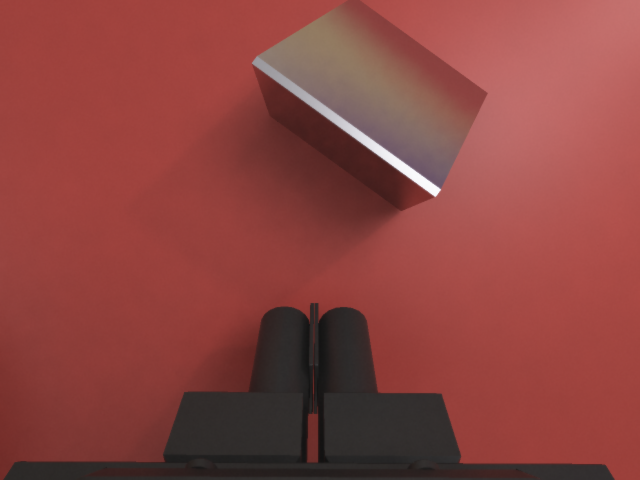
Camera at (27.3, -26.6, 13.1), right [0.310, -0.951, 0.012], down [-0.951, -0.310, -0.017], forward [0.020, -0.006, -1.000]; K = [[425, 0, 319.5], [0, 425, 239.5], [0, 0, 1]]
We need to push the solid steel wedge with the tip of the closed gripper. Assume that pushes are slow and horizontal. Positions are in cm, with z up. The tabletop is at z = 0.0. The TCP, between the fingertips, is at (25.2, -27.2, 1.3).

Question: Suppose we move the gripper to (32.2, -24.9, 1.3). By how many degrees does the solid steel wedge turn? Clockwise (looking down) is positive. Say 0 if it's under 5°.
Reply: 20

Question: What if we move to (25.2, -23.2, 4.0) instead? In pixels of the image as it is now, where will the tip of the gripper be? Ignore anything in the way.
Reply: (136, 291)

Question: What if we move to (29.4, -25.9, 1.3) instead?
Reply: (316, 170)

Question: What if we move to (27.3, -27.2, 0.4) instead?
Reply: (335, 254)

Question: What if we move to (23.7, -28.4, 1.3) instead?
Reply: (336, 391)

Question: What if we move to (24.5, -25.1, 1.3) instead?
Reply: (235, 326)
